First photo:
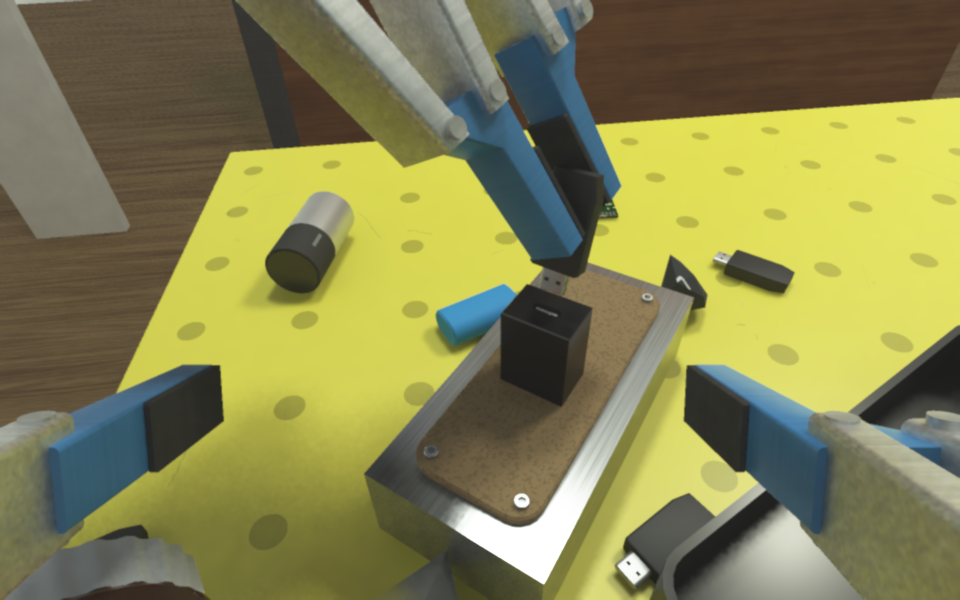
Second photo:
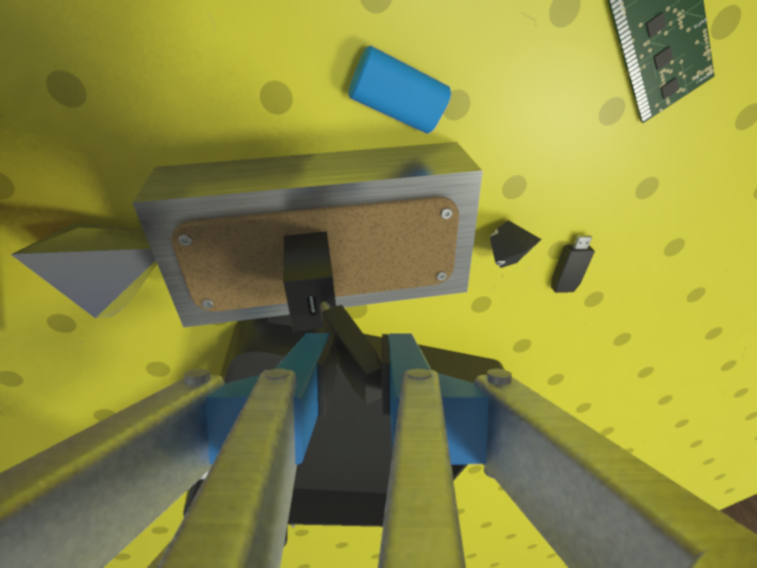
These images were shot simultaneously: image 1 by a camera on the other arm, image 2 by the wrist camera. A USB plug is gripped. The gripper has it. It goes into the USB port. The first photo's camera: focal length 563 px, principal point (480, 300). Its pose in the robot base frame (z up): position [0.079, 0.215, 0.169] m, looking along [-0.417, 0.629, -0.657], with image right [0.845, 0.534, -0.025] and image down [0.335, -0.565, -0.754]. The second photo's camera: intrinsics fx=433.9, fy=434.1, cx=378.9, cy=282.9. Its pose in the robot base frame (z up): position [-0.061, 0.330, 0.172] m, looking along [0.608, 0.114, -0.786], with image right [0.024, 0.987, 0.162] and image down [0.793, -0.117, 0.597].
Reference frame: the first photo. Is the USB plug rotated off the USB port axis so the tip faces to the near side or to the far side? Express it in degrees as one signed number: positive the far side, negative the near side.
-18

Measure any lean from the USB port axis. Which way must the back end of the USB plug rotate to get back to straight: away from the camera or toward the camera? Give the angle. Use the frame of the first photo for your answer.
Toward the camera, 18°

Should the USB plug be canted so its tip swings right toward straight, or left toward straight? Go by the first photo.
Right

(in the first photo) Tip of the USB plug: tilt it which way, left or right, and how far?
8° to the right

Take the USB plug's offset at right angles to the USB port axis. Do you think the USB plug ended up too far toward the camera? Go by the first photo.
No

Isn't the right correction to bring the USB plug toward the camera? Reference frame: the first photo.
Yes

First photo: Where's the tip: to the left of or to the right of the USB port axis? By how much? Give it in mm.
Right, 1 mm

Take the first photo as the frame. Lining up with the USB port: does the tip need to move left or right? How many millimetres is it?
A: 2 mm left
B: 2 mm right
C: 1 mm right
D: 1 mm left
D

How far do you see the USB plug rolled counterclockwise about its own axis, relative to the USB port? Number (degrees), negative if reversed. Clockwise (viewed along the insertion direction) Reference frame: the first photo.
-1

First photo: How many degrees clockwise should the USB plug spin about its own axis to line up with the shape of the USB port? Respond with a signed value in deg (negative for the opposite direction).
-1
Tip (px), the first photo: (551, 290)
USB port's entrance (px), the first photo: (546, 309)
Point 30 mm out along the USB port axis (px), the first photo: (553, 219)
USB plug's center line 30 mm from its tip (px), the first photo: (575, 186)
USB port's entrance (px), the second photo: (312, 305)
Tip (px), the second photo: (324, 311)
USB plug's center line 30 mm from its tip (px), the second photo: (367, 375)
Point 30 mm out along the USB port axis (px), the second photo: (316, 376)
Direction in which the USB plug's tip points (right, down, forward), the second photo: [-0.48, -0.53, 0.70]
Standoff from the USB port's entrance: 4 mm
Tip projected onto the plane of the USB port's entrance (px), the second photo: (323, 303)
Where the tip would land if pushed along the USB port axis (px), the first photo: (550, 301)

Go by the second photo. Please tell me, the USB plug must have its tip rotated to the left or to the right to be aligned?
To the right.

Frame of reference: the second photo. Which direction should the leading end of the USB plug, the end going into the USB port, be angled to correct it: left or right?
right
